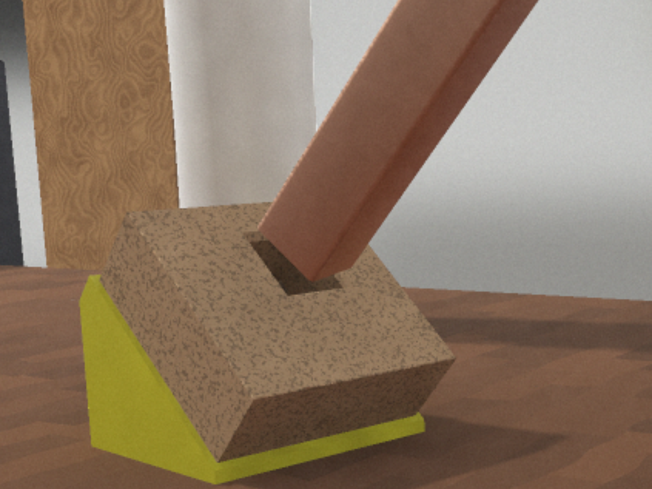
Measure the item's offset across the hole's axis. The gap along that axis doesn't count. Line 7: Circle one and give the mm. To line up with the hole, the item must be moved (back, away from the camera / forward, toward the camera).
Back, away from the camera, 33 mm
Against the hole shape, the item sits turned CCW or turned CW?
CCW
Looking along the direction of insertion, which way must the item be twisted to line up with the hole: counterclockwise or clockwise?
clockwise
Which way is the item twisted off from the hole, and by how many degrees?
Counterclockwise, 15°
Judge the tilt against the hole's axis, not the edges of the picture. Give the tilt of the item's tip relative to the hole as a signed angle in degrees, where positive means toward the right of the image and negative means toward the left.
-4°
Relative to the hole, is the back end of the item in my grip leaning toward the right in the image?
Yes
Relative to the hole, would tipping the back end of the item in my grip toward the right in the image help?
No
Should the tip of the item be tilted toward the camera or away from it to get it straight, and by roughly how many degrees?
Away from the camera, 5°
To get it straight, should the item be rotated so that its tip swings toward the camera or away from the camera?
Away from the camera
